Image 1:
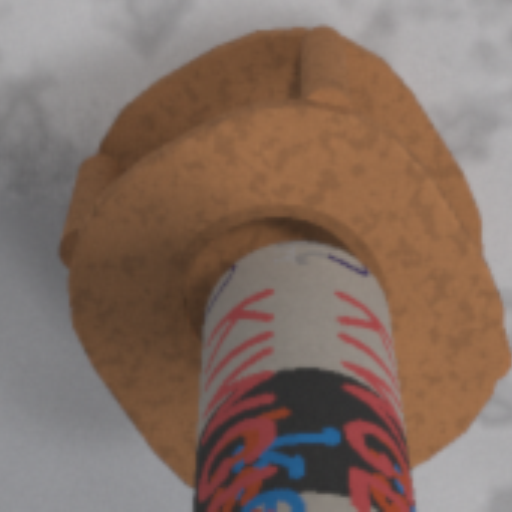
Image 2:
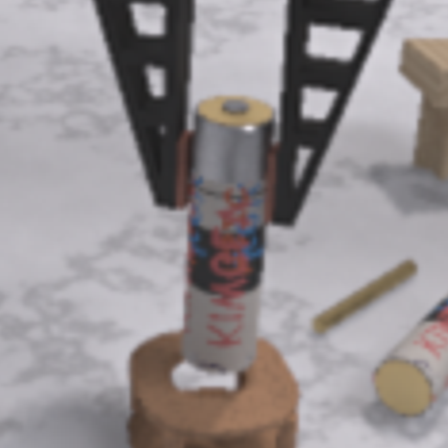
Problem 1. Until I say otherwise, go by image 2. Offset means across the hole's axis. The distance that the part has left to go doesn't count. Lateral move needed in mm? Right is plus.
-2.2 mm

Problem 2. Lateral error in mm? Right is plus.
2.2 mm
